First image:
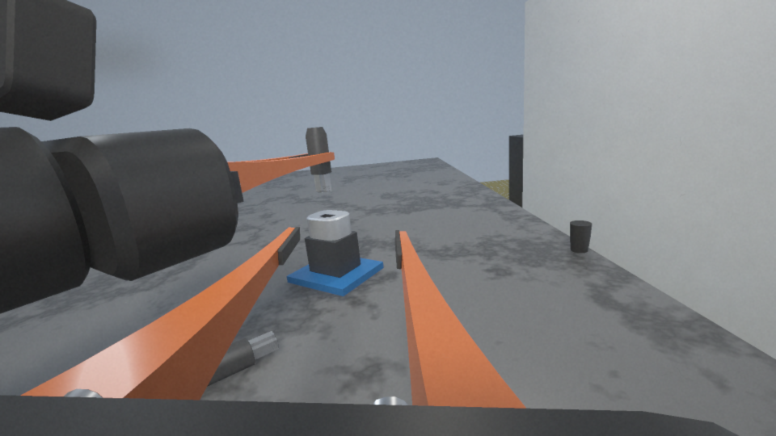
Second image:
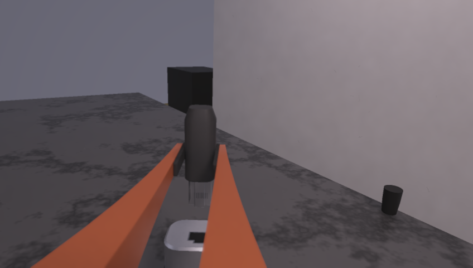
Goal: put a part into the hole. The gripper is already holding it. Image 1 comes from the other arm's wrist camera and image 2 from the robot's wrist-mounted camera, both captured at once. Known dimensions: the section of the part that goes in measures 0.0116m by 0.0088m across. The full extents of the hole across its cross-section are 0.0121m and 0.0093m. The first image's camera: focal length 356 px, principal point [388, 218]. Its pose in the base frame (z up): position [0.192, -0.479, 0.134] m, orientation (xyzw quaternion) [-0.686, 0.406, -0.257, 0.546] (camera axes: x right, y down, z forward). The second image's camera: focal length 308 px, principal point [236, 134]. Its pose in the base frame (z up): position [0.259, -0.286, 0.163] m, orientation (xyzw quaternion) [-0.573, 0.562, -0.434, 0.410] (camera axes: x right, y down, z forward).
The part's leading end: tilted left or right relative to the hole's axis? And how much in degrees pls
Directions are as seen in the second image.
0°

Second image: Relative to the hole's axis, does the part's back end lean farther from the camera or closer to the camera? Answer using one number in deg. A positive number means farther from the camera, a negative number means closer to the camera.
0
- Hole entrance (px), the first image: [327, 215]
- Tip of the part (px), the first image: [323, 191]
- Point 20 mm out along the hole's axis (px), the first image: [324, 192]
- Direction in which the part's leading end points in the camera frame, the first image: [0.09, 0.96, 0.27]
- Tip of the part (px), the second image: [200, 202]
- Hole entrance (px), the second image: [200, 236]
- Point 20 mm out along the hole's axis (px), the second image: [200, 204]
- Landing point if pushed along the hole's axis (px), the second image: [200, 236]
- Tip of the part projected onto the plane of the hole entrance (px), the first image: [327, 215]
